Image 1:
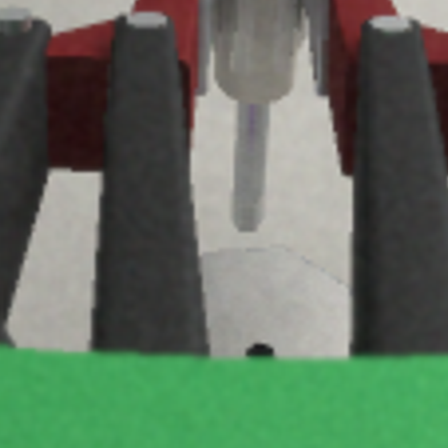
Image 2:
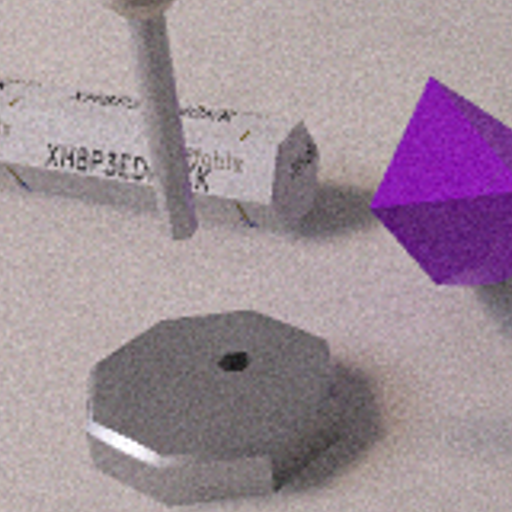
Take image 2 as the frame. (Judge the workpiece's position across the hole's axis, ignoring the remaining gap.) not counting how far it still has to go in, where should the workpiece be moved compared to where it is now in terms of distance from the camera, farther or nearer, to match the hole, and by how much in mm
farther, 9.4 mm
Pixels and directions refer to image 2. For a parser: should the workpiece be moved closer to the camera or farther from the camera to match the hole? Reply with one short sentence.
It should be moved farther from the camera.
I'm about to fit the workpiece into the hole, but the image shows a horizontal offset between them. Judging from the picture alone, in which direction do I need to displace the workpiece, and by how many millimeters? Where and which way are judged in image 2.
Right, 5.4 mm.
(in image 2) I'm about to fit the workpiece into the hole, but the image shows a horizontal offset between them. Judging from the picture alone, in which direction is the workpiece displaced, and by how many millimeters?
Left, 5.4 mm.
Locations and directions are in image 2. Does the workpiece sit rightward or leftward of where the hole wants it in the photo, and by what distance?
Leftward, 5.4 mm
